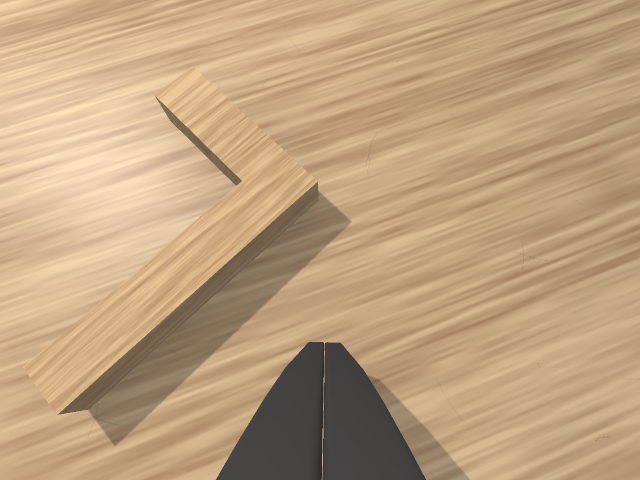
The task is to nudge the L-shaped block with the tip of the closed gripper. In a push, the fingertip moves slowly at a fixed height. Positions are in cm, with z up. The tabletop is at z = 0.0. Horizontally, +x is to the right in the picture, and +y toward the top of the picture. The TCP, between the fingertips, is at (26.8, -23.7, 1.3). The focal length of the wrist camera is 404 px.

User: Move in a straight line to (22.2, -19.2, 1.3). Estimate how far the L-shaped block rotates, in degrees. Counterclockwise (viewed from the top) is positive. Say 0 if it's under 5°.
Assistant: 0
